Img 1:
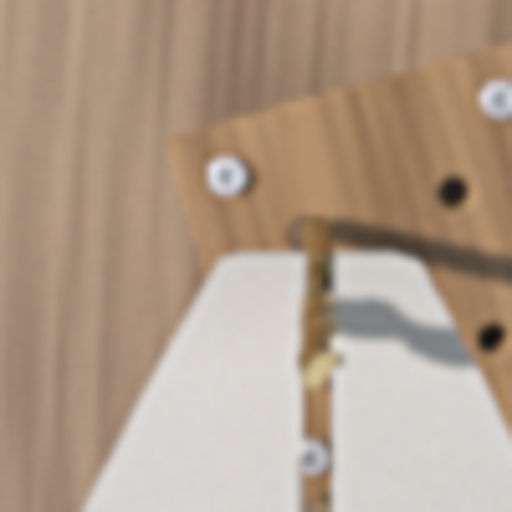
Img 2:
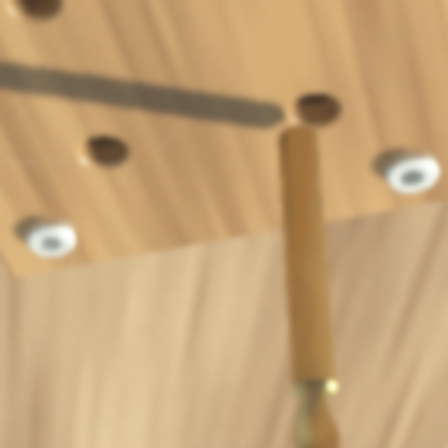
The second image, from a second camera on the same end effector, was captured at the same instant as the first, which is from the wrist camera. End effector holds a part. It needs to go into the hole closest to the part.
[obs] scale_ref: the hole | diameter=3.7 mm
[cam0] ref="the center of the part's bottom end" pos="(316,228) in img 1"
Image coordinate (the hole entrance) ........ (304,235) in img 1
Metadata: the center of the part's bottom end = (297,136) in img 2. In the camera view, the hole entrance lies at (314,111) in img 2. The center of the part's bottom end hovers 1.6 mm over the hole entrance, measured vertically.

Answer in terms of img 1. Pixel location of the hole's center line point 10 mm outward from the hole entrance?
(303,252)
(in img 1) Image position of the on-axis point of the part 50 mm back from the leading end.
(320,357)
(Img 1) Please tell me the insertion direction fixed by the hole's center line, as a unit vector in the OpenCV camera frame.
[0.01, -0.20, 0.98]
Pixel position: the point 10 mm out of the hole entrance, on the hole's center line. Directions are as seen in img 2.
(323,211)
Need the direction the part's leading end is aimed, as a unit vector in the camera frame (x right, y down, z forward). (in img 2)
[0.03, -0.81, 0.58]
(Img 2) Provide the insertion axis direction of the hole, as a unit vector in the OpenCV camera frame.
[0.03, -0.81, 0.58]
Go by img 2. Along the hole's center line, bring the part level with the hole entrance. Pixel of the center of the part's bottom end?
(296,120)
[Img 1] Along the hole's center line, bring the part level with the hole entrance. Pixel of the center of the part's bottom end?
(316,225)
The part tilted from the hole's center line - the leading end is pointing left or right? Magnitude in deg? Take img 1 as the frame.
0 deg
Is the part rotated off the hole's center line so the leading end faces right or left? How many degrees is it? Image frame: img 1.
0 deg
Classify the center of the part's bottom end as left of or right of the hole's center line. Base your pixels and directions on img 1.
Right
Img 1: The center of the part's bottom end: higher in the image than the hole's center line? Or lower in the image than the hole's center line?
Higher
